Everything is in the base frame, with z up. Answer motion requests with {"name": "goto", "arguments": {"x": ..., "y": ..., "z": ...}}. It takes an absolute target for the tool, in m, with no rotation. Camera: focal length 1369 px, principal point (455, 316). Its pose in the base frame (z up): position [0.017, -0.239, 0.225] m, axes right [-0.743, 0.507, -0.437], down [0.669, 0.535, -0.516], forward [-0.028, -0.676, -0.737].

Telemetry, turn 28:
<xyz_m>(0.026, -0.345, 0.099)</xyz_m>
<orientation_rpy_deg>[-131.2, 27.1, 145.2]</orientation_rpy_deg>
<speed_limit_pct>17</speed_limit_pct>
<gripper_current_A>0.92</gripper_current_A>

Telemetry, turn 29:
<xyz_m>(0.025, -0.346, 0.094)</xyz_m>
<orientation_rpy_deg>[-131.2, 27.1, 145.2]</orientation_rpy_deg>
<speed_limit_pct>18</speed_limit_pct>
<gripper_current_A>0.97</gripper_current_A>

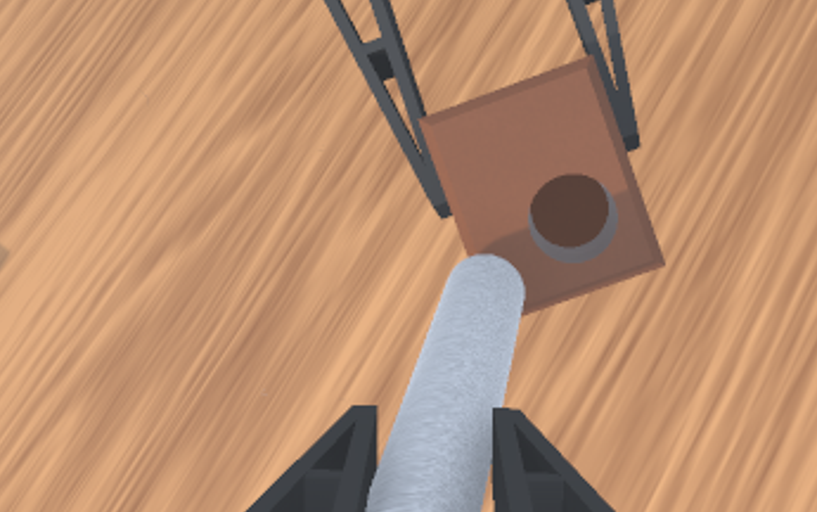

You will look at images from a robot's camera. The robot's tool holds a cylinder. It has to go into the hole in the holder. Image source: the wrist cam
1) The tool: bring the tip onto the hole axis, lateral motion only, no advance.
{"name": "goto", "arguments": {"x": 0.007, "y": -0.343, "z": 0.096}}

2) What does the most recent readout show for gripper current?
0.97 A

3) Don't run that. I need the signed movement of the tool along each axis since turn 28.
(-0.001, -0.001, -0.005)
